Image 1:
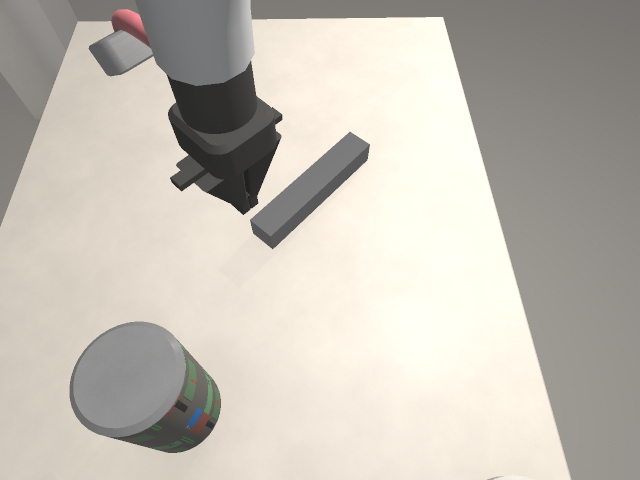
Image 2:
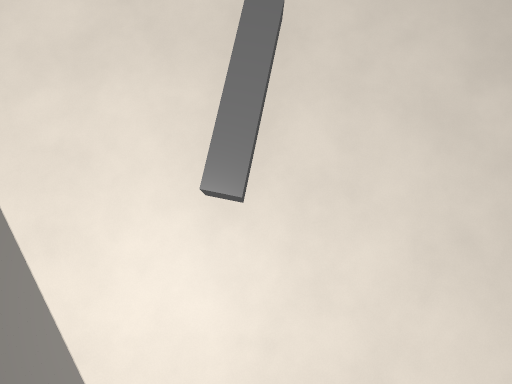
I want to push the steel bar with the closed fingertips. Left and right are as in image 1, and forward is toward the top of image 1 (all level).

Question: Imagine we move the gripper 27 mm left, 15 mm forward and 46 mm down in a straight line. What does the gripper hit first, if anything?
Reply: Nothing
